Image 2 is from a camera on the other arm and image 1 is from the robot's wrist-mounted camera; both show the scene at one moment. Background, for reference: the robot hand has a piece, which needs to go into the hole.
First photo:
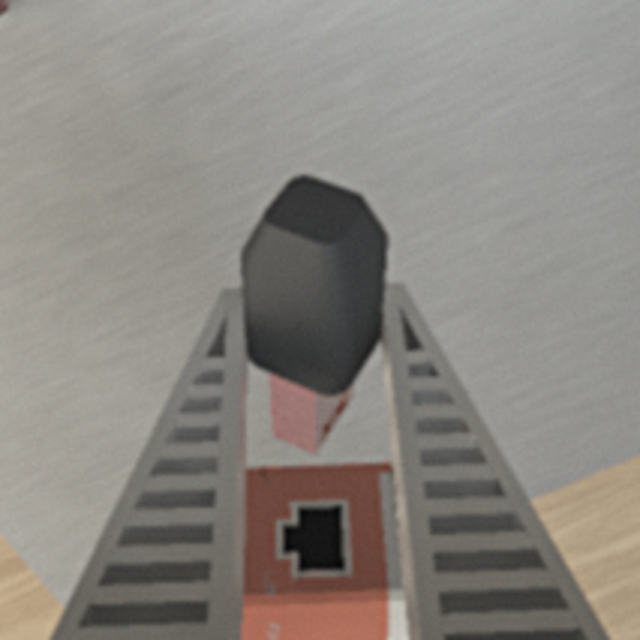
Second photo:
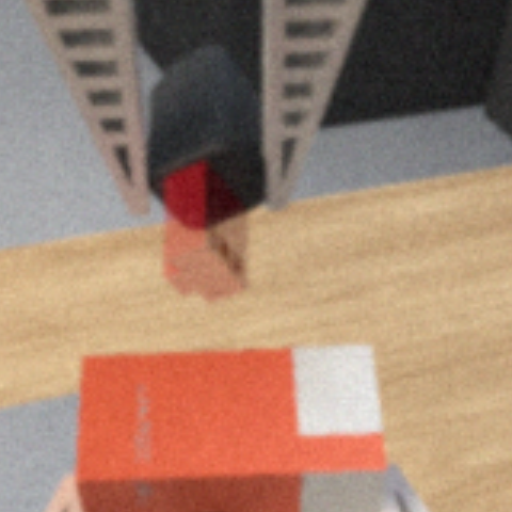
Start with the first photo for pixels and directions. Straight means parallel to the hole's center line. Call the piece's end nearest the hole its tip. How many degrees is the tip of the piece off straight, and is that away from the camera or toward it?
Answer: 6.2°, away from the camera
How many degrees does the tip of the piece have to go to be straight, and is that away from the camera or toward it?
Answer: 6.2°, toward the camera
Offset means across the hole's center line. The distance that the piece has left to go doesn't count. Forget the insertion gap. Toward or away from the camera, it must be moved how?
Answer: Toward the camera
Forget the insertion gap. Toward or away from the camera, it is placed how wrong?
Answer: Too far away from the camera
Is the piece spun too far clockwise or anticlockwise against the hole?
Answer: clockwise
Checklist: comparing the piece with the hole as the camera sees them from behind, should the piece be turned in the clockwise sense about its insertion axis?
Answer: No
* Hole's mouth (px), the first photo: [320, 537]
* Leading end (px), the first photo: [314, 415]
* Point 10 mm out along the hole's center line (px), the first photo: [319, 496]
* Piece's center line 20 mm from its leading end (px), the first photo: [314, 320]
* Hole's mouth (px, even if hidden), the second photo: [211, 403]
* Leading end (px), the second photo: [207, 274]
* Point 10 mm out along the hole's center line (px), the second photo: [210, 343]
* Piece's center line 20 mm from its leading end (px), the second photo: [207, 166]
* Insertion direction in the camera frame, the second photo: [0.03, 0.82, -0.57]
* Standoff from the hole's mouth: 25 mm
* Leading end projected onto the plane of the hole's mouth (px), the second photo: [210, 415]
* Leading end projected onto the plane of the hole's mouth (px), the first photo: [318, 525]
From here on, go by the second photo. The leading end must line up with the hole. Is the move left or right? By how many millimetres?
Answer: 0 mm
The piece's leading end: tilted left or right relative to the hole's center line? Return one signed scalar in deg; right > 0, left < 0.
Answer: -1.3
